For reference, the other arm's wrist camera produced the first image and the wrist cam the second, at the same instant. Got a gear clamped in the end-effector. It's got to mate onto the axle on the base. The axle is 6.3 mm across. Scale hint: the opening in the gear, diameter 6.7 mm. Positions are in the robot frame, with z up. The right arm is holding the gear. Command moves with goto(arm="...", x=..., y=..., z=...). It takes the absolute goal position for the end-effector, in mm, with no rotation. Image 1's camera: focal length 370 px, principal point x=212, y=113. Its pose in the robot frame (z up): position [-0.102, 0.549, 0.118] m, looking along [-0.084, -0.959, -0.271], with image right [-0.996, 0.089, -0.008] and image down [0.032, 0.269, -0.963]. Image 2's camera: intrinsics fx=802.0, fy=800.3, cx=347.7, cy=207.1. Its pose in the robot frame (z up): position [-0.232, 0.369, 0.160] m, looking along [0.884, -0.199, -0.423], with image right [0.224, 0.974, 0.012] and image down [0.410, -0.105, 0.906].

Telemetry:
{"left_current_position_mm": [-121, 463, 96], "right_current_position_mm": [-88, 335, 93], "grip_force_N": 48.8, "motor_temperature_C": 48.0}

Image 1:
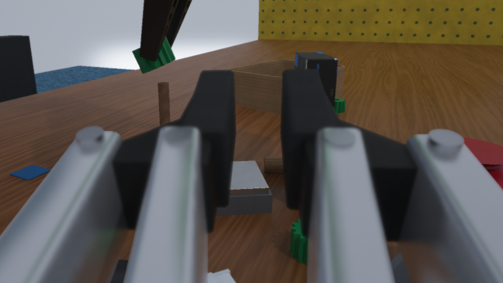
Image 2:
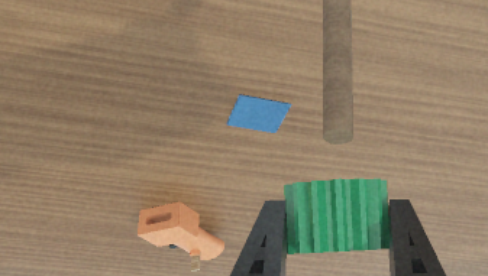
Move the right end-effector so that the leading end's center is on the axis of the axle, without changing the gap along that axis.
goto(arm="right", x=-90, y=336, z=93)
